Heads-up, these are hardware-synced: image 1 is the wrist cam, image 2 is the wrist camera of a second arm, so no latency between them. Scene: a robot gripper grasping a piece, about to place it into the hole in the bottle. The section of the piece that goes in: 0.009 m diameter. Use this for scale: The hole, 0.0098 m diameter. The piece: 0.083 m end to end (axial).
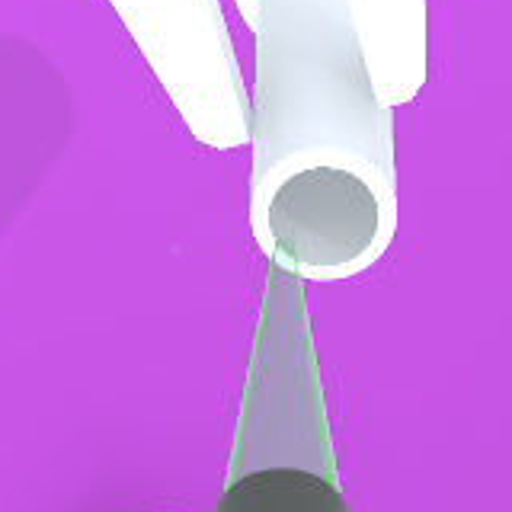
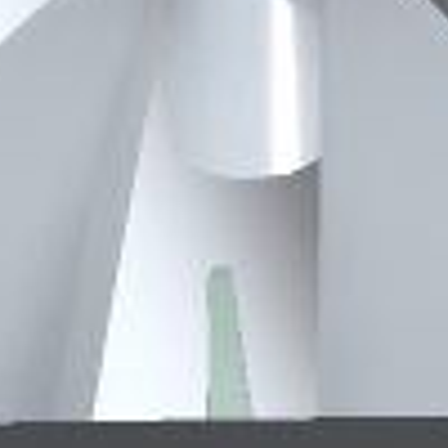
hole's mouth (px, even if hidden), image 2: (250, 143)
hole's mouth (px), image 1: (323, 217)
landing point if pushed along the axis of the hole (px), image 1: (285, 192)
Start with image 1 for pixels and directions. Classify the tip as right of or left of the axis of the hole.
left
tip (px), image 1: (284, 247)
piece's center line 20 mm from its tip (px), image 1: (283, 353)
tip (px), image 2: (220, 271)
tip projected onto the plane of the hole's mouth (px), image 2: (216, 163)
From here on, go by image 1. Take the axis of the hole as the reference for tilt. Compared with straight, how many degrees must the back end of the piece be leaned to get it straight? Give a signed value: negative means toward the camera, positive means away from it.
+5°
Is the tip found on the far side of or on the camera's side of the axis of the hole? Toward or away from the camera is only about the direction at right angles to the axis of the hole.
camera's side
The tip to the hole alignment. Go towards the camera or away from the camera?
away
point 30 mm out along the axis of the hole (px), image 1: (325, 400)
